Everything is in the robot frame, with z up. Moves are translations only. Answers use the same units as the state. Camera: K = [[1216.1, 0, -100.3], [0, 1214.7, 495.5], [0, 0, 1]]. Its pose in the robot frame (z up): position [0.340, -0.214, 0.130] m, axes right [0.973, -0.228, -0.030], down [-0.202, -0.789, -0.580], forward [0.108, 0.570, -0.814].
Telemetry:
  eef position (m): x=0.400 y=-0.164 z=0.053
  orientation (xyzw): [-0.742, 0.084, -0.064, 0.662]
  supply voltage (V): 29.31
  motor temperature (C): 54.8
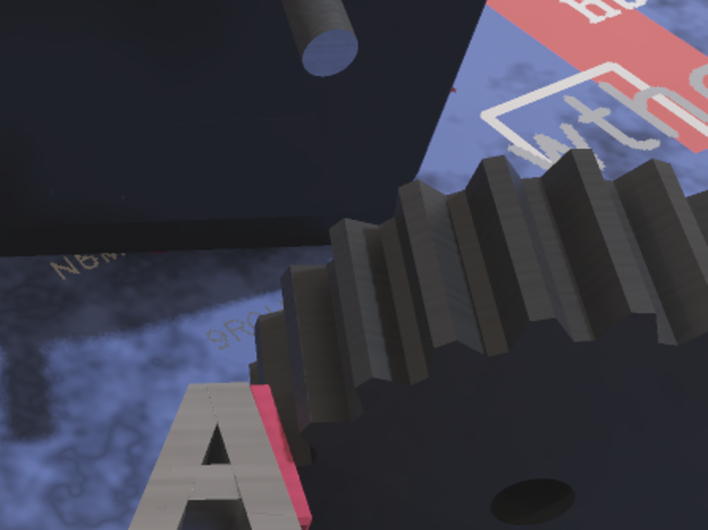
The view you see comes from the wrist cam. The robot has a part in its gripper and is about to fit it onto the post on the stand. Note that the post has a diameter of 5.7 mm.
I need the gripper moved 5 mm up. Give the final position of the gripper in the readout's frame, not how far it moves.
x=0.400 y=-0.164 z=0.058
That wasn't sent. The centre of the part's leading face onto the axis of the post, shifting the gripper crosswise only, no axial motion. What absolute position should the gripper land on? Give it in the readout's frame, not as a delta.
x=0.396 y=-0.163 z=0.053
